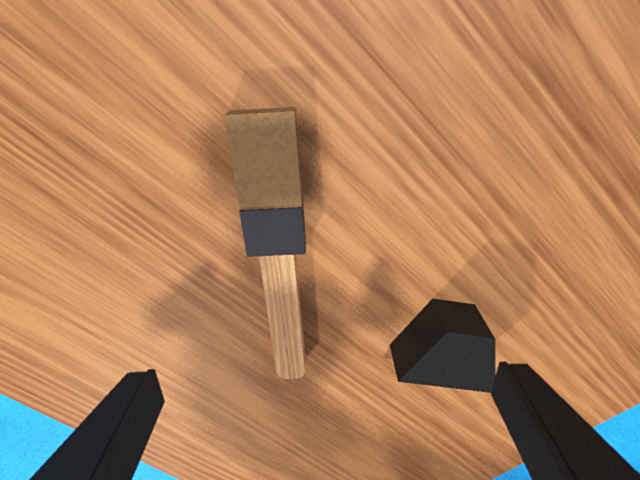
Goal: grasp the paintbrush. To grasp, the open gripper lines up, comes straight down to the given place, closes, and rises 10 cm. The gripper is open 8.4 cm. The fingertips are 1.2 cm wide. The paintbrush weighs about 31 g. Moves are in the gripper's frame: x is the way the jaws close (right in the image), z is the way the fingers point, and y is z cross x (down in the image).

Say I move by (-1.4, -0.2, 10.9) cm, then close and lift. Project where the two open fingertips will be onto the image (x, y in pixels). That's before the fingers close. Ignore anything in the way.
(211, 208) and (378, 204)

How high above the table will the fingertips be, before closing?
0.8 cm

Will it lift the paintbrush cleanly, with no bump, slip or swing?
Yes.
